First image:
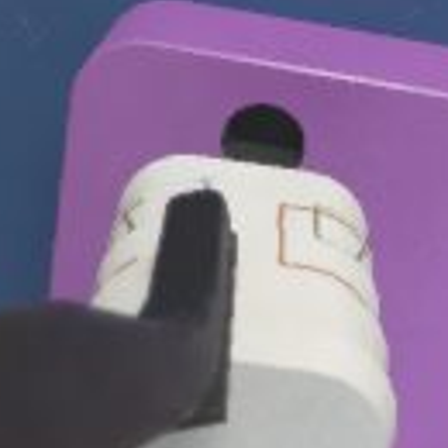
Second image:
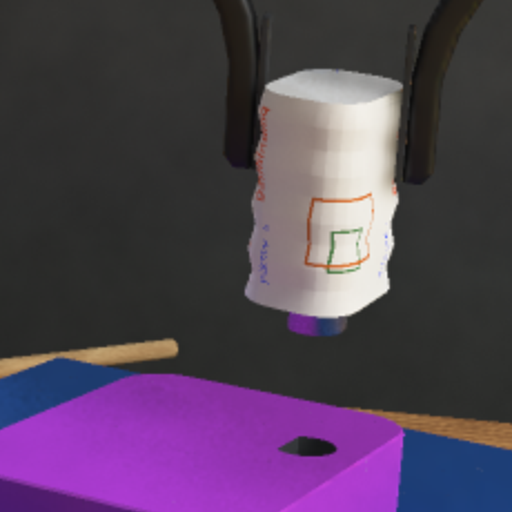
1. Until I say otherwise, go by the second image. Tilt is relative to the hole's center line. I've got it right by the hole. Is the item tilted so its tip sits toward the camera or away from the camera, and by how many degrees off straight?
Tip away from the camera, 6°

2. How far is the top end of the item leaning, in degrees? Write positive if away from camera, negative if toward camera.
-6°
